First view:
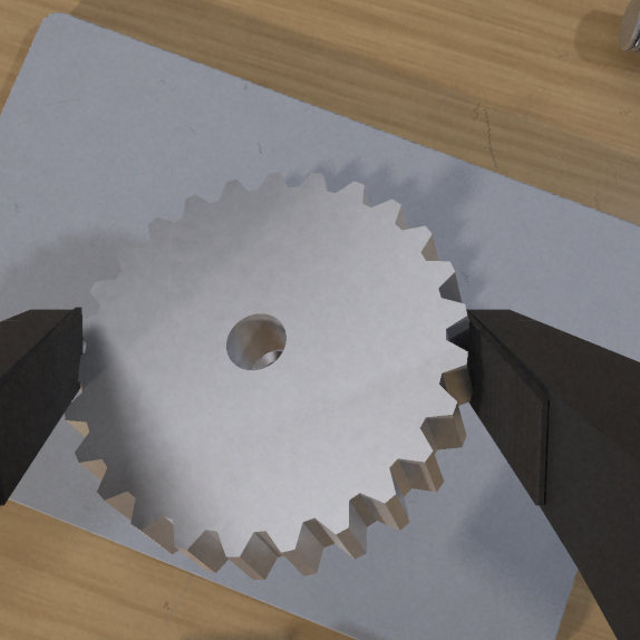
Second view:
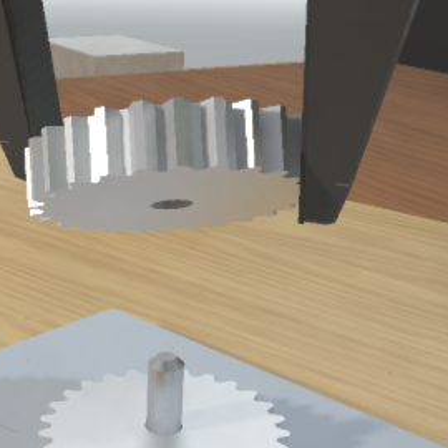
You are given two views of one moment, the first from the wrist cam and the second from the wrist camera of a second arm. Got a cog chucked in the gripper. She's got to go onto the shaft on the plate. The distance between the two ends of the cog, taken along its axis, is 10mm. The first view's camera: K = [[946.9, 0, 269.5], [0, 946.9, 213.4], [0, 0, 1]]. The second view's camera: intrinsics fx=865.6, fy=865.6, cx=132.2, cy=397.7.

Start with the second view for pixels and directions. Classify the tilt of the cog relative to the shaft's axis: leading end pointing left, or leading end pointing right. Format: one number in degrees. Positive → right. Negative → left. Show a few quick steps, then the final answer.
Leading end at (171, 204)
10 mm back along its center line: (168, 149)
If it were straight, that would be at (173, 148)
The difference has a component of 5.4 px left
At about 5.62 px/mm, that's 5.4 / 5.62 = 1.0 mm
Its rear end leans asin(1.0 / 10) = 6° that way, so its leading end points right
Final answer: 6
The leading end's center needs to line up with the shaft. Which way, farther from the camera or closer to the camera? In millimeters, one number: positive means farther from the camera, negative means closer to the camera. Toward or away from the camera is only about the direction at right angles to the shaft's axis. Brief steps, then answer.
Leading end at (171, 204), shaft at (166, 356)
Gap along the axis ≈ 30.6 mm
Pushed straight on, it lands at (165, 356)
Its miss has a component of 0.2 px closer to the camera
Scale that way ≈ 2.24 px/mm
Offset = 0.2 / 2.24 = 0.1 mm
Final answer: 0.1
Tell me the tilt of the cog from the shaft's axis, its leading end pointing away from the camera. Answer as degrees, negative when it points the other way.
-29
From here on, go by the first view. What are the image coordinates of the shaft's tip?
(276, 373)
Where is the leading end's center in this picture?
(277, 376)
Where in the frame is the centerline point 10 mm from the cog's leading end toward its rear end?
(257, 342)
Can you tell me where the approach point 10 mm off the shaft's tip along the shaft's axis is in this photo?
(277, 373)
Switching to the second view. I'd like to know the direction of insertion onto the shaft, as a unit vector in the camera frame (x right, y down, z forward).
[-0.02, 0.87, 0.49]
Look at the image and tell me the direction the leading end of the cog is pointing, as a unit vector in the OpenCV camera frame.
[0.06, 1.00, 0.00]
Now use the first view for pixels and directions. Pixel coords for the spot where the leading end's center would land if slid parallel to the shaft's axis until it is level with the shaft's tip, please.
(276, 374)
